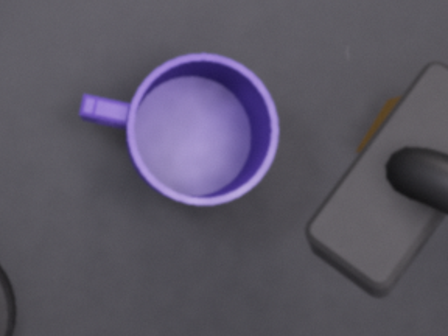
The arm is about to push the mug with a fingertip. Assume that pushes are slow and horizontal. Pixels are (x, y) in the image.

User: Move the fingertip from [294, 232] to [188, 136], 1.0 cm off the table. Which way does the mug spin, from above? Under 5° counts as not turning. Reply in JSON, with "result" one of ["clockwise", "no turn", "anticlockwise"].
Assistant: {"result": "no turn"}
